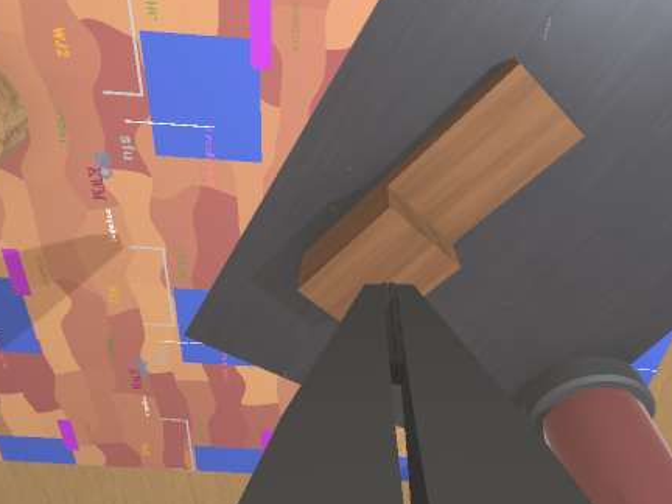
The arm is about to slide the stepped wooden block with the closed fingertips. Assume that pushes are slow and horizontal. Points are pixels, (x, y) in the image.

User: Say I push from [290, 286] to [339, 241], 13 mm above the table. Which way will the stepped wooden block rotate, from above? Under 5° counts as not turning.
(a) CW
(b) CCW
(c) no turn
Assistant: a
